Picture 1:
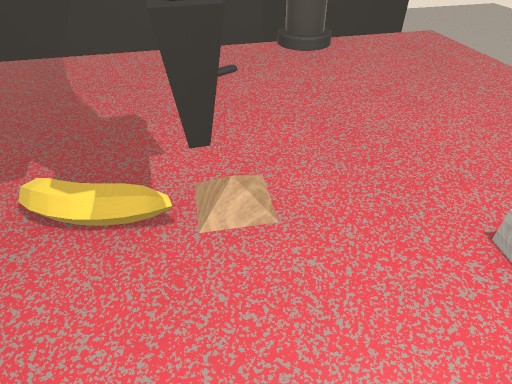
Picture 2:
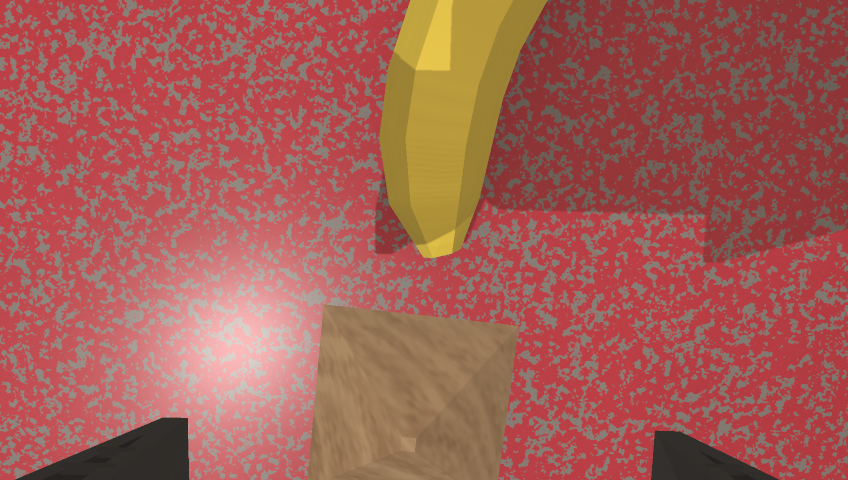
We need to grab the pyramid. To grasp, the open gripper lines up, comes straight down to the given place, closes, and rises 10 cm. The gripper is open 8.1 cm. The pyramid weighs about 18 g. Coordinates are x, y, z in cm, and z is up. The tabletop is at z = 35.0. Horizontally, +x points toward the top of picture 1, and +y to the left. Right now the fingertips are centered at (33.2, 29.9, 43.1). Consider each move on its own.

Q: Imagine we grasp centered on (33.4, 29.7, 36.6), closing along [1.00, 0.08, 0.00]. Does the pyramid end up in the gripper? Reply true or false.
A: false

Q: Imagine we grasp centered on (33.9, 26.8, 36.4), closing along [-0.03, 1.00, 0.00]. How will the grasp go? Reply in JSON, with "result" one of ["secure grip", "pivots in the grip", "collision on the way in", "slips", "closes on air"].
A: {"result": "slips"}

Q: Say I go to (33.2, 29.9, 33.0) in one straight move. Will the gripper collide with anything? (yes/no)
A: yes
